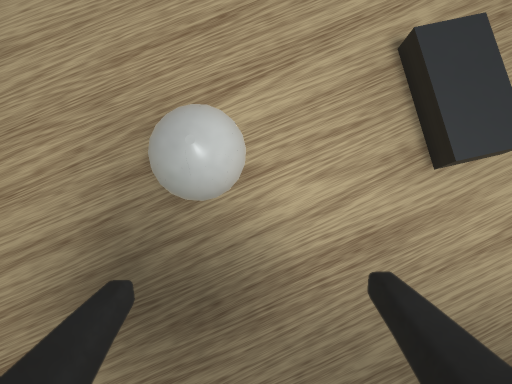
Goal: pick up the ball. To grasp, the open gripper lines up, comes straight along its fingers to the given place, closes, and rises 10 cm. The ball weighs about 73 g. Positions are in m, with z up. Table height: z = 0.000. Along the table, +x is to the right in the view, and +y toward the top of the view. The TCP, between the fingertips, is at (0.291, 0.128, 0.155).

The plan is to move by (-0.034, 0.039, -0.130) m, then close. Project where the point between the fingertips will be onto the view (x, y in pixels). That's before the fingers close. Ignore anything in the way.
(198, 199)

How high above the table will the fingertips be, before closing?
0.024 m

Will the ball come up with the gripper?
No
